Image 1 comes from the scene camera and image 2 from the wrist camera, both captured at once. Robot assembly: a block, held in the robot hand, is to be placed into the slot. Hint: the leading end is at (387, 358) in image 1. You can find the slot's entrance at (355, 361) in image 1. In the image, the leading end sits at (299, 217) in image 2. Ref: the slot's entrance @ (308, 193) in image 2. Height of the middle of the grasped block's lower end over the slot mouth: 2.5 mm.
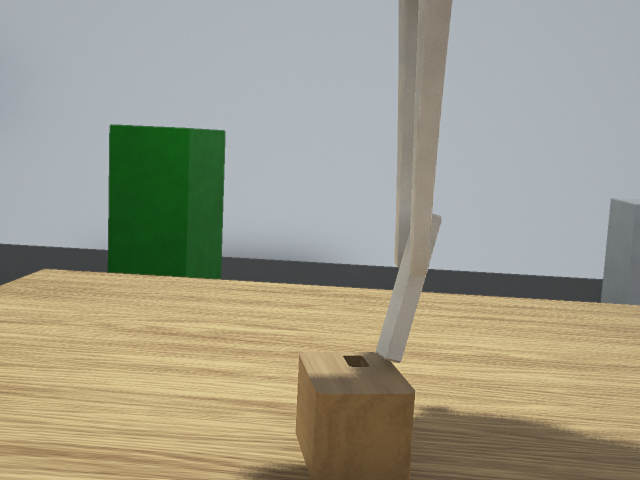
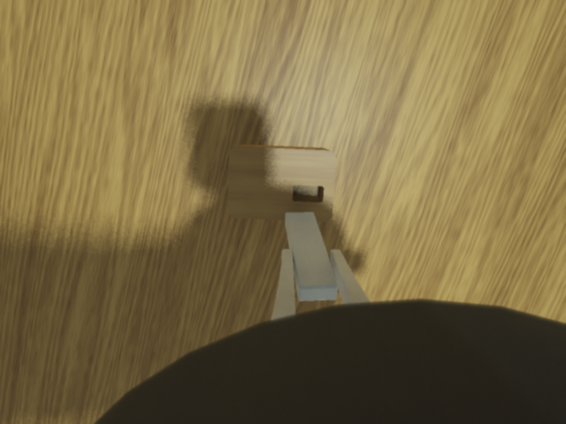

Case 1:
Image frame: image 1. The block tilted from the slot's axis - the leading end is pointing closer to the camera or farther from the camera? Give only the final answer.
Closer
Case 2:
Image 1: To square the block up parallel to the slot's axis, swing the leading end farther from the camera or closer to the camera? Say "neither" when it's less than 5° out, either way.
Farther
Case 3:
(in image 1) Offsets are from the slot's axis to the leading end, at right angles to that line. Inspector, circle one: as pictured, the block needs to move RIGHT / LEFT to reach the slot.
Left
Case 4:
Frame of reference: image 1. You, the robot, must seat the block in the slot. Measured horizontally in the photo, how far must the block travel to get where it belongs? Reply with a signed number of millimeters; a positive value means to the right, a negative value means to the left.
-13.7 mm
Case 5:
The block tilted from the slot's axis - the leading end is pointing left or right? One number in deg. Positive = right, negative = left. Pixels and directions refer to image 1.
-13
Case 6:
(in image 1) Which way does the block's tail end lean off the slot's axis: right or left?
Right
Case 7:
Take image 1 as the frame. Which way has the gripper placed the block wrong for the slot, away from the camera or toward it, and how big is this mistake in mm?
Toward the camera, 1.1 mm.
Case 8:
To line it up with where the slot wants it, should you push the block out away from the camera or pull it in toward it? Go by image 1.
Push out
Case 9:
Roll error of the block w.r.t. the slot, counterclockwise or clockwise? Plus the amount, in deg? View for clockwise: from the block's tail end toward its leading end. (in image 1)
Counterclockwise, 2°
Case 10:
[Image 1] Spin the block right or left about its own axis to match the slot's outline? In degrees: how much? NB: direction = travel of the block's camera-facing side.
Left, 2°
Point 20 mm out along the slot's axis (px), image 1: (358, 316)
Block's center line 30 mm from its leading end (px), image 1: (406, 291)
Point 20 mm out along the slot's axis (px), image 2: (310, 200)
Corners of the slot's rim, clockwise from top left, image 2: (292, 184), (324, 186), (323, 202), (292, 201)
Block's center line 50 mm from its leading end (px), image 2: (312, 271)
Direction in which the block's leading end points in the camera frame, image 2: [-0.08, -0.45, 0.89]
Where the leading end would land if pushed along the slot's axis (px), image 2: (299, 216)
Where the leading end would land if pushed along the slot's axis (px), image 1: (387, 363)
